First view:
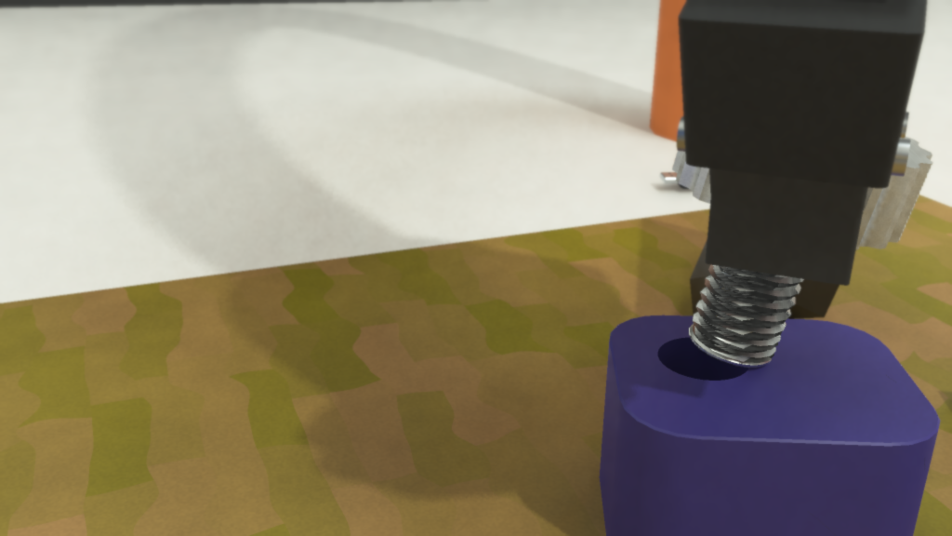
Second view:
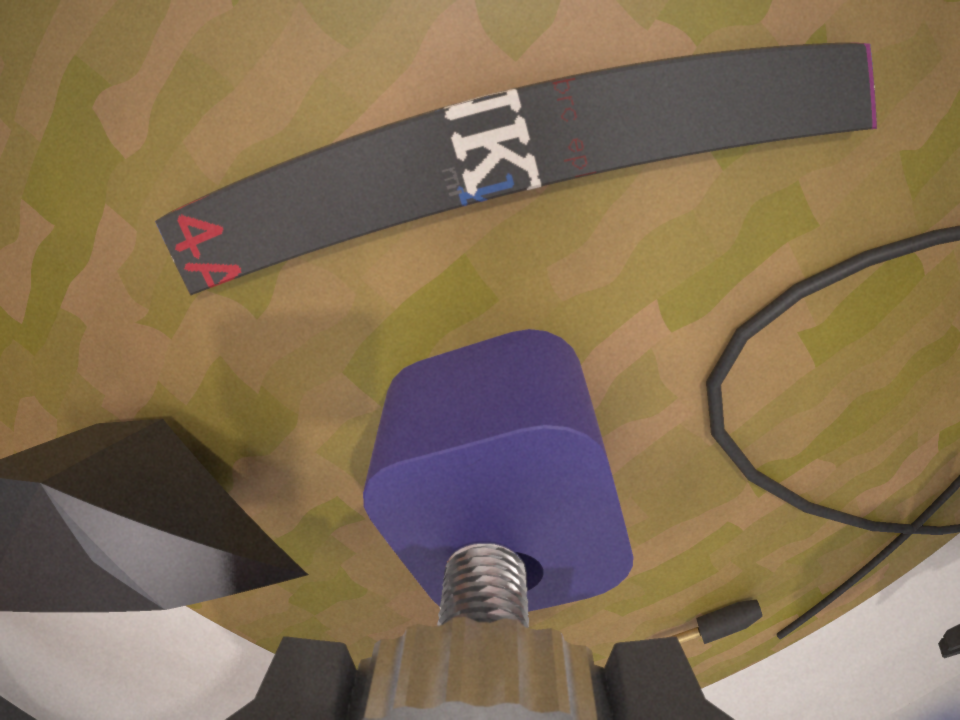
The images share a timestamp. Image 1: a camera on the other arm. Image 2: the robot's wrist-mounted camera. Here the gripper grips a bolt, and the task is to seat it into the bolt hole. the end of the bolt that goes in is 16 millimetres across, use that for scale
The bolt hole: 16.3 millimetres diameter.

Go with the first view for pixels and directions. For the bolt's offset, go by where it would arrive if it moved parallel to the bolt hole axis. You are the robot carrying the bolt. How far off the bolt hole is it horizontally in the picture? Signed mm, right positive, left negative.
+4.3 mm

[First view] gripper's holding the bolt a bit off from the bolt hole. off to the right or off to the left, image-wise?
to the right

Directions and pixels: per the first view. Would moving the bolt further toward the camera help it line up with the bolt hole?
Yes

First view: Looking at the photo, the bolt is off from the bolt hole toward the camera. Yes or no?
No

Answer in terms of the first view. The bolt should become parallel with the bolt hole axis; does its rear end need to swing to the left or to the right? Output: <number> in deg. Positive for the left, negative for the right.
+11

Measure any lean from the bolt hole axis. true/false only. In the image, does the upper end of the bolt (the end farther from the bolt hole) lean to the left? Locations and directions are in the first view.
false

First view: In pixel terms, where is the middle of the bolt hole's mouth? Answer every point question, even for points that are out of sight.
(703, 357)

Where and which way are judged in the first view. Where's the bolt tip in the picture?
(729, 345)

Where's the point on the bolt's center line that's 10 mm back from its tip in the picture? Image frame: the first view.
(747, 297)

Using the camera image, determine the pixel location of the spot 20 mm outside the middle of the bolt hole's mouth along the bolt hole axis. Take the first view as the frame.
(715, 255)

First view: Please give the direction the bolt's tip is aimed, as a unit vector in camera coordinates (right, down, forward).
[-0.19, 0.88, 0.43]

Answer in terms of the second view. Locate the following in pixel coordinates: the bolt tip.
(484, 570)

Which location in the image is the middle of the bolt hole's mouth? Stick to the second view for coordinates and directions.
(503, 575)

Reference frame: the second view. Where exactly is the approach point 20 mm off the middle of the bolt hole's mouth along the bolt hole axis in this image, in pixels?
(506, 662)

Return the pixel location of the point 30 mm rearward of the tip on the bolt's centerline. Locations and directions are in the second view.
(481, 698)

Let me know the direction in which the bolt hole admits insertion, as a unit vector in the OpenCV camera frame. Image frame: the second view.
[0.00, -0.53, 0.85]

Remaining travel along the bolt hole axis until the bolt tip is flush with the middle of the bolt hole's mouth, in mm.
1.5 mm

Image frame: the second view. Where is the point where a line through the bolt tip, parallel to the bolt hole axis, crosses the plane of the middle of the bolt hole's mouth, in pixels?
(484, 563)

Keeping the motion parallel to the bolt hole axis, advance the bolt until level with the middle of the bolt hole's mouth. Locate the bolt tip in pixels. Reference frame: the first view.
(728, 353)

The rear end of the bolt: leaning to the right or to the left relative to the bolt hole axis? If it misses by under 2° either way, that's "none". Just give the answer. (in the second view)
none
